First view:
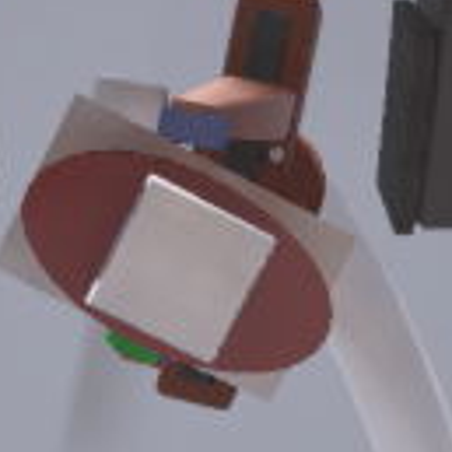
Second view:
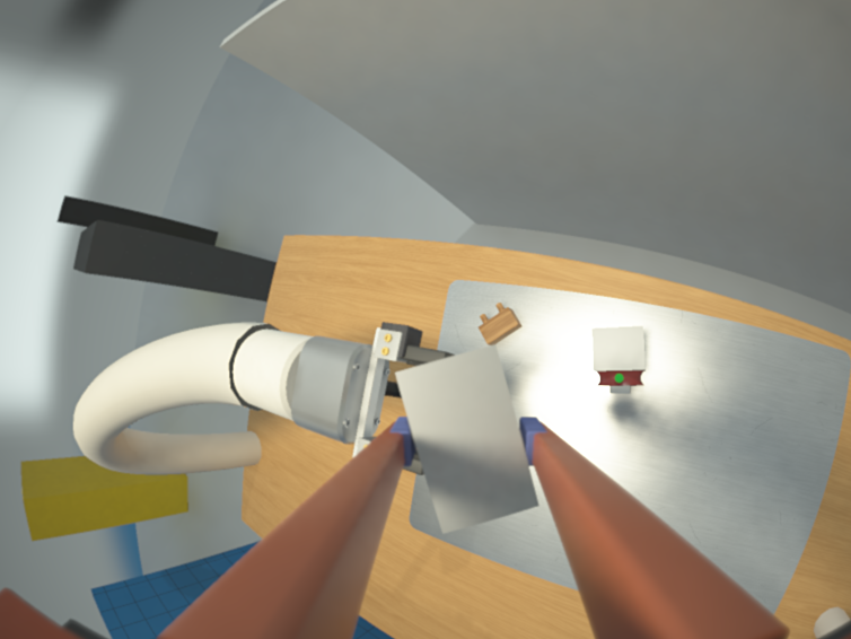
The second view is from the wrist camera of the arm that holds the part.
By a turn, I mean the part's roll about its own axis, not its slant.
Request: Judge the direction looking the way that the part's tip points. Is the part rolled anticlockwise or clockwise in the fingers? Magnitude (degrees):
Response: Anticlockwise, 16°
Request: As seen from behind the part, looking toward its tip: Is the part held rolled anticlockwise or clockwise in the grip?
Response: Anticlockwise
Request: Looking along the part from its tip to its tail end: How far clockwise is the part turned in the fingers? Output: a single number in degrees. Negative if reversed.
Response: 16
